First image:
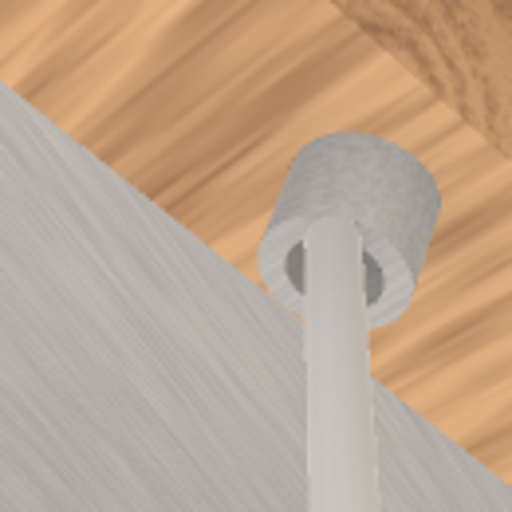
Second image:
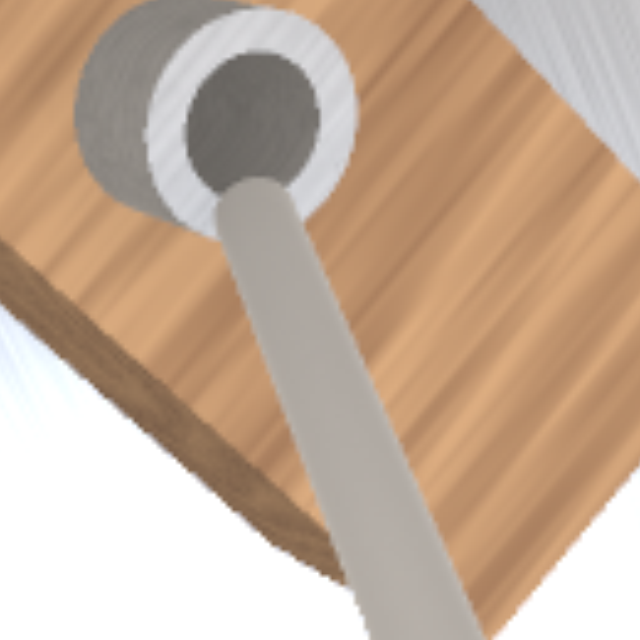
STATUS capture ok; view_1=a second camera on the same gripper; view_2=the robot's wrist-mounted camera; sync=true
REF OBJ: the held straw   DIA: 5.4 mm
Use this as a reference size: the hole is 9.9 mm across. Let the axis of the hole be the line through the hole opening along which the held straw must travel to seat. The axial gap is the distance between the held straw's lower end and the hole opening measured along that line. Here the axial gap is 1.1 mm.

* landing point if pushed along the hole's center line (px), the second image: (246, 211)
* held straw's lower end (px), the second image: (253, 214)
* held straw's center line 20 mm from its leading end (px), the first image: (337, 358)
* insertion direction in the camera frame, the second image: [-0.29, -0.32, 0.90]
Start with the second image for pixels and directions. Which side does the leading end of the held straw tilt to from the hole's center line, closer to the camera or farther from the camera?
farther
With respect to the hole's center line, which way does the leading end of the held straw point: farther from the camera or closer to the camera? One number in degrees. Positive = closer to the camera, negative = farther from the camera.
-10.5
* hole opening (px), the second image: (252, 127)
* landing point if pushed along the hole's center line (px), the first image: (335, 232)
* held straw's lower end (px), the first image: (332, 241)
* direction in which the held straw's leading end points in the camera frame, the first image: [-0.05, -0.53, 0.85]
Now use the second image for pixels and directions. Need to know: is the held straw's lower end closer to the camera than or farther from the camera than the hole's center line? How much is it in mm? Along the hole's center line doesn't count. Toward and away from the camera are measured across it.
1.6 mm farther
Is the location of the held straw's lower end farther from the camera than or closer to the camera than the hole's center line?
farther
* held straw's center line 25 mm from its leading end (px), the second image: (325, 391)
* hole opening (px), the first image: (334, 274)
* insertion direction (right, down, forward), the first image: [0.23, -0.71, 0.67]
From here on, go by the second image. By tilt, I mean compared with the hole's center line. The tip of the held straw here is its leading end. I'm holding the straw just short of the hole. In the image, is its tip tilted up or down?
Up
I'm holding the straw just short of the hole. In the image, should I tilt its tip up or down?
Down
